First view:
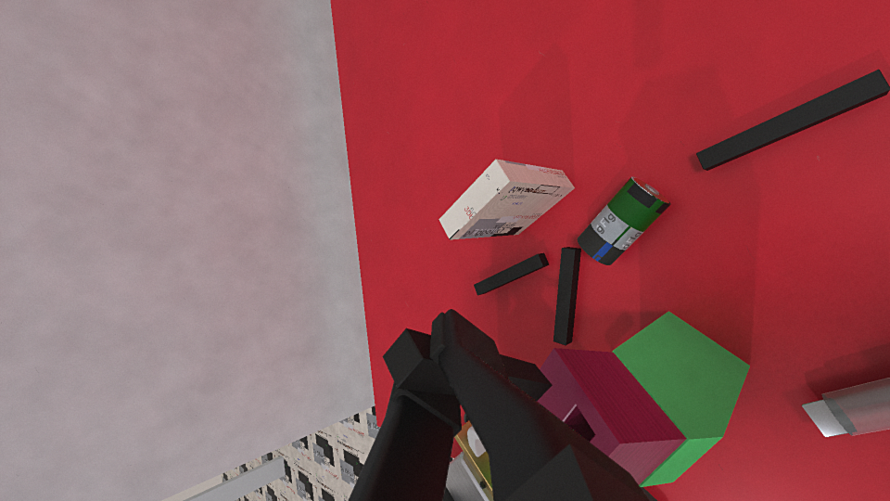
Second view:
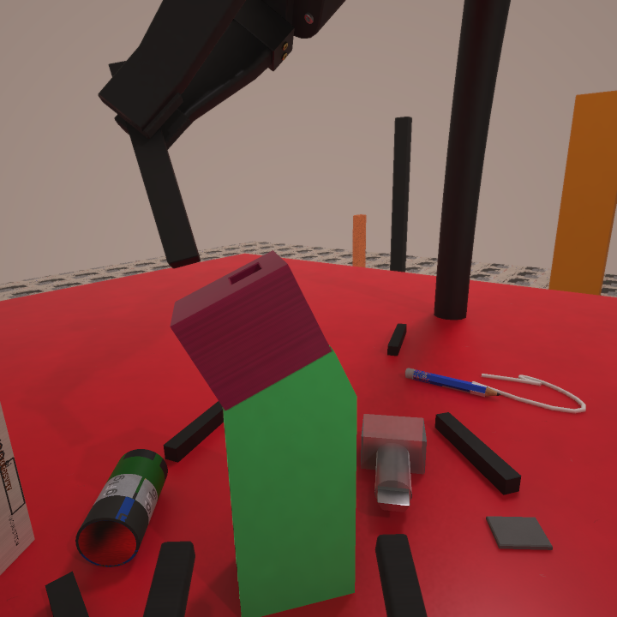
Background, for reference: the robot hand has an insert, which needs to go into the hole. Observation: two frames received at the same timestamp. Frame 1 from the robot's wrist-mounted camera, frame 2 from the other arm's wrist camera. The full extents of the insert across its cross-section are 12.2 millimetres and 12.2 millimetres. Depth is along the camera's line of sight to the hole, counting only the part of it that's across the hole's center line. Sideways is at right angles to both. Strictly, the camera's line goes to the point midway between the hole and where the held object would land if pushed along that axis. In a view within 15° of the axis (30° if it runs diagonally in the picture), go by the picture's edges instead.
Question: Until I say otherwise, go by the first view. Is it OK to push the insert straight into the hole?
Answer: No. Tilt the insert's back end 3° toward the bottom of the picture and 24° to the far side, pivoting on its leading end. Twist it 3° clockwise, as seen from its back end. Move the insert 19.0 mm toward the bottom of the picture and 7.2 mm to the near side. Then push it straight in.

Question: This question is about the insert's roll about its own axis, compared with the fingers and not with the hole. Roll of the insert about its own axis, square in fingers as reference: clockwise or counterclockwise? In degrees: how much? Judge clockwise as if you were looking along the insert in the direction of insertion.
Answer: counterclockwise, 3°
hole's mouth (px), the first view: [576, 429]
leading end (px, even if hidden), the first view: [534, 383]
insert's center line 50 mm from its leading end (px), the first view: [471, 371]
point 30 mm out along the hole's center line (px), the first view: [520, 432]
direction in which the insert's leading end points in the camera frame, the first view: [0.63, 0.34, 0.70]
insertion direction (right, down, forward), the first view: [0.89, 0.16, 0.42]
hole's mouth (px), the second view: [244, 273]
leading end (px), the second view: [185, 262]
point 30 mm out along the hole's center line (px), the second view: [208, 207]
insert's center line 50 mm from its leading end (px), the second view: [151, 149]
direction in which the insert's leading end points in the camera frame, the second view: [0.29, 0.96, -0.03]
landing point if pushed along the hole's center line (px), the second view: [202, 292]
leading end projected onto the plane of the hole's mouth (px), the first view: [559, 384]
